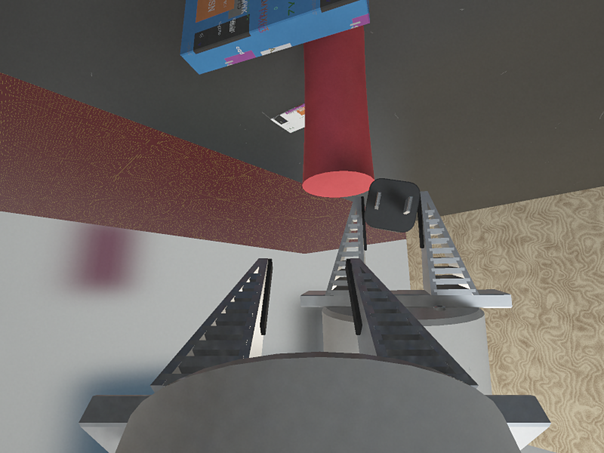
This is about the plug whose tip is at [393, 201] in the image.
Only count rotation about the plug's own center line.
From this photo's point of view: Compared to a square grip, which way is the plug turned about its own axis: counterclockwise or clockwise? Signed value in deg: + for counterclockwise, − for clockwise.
-14
